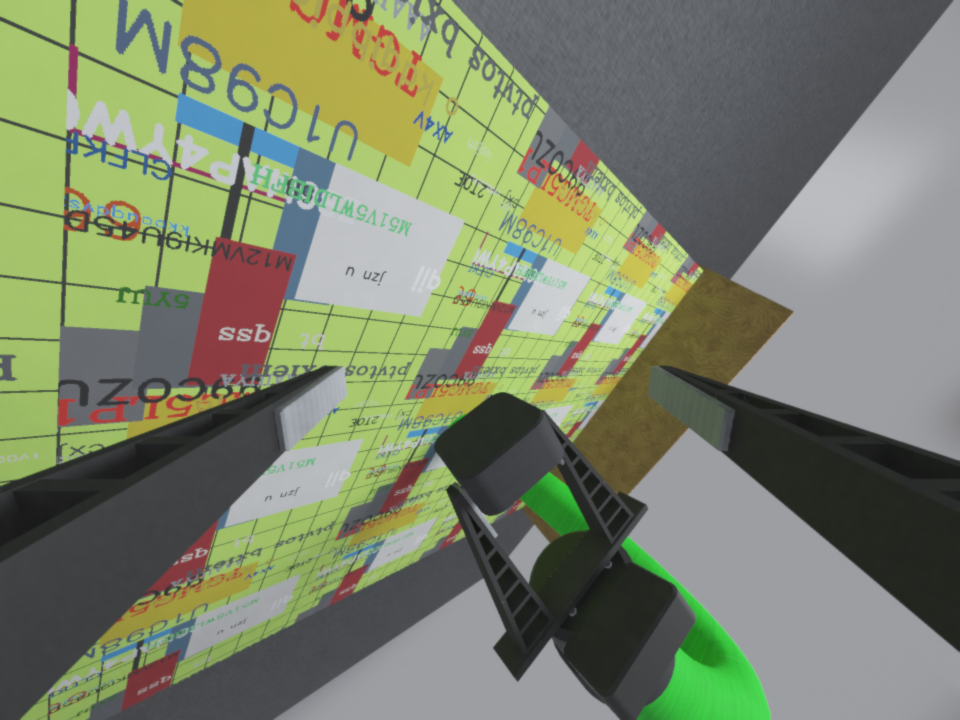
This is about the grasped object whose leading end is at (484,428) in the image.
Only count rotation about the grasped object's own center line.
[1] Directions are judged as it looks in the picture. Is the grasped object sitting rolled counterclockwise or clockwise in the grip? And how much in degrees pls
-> Clockwise, 7°

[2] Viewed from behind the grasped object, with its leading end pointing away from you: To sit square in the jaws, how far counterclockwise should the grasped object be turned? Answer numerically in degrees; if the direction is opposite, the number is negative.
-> -7

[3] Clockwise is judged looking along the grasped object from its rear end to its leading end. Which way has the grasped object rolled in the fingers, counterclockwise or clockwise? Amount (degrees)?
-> Counterclockwise, 7°

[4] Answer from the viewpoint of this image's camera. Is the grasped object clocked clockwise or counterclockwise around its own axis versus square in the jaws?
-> Clockwise
